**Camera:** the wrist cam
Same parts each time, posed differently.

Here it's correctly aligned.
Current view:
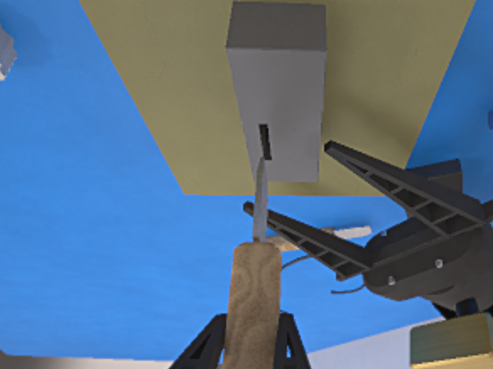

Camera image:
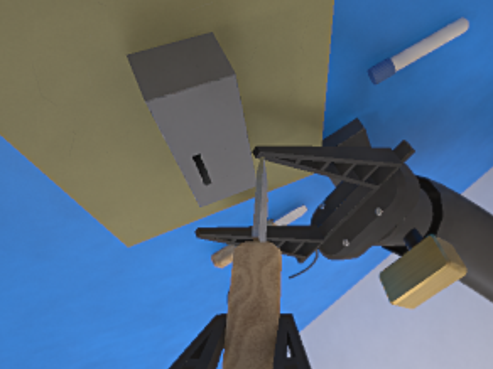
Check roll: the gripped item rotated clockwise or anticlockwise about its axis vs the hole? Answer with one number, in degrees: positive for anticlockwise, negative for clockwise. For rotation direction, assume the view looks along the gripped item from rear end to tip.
0
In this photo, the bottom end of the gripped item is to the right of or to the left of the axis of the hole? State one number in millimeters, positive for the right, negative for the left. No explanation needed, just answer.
+21.5
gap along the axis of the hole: 17.3 mm

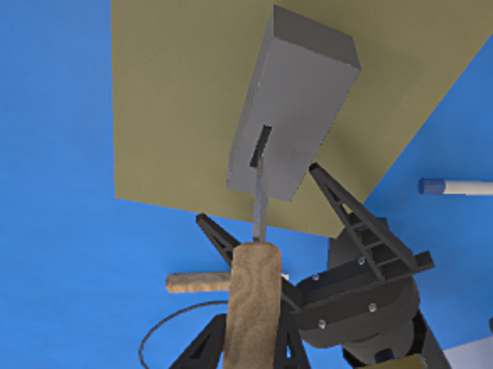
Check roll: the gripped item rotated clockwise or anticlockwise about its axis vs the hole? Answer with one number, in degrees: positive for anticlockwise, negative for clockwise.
+21
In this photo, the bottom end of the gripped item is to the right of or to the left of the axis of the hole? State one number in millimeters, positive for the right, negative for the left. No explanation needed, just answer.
+1.6
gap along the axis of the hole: 7.0 mm

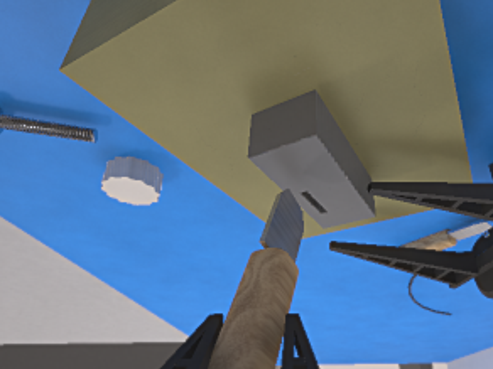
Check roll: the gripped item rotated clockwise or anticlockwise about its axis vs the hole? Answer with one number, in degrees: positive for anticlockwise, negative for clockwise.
0
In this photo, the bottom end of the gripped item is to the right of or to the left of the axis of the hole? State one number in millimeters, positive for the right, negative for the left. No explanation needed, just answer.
-8.4
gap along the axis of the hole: 7.4 mm

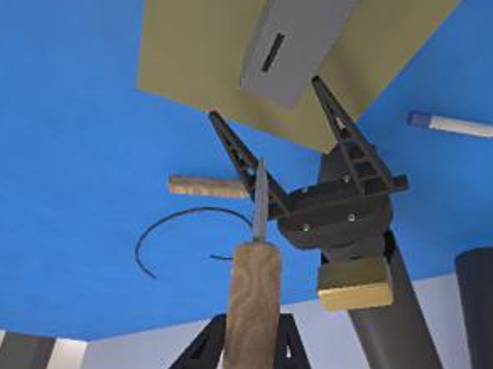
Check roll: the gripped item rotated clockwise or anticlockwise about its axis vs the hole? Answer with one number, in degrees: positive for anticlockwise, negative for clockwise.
+26
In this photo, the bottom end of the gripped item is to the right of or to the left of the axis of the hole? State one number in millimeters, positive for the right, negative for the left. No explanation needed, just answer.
+1.0
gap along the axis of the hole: 58.3 mm

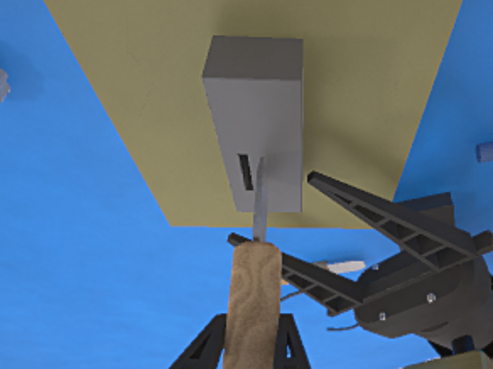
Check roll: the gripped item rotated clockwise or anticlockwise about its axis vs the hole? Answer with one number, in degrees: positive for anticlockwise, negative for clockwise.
0
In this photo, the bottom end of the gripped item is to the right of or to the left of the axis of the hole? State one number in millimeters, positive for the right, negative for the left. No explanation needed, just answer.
+6.1
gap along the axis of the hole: 0.8 mm
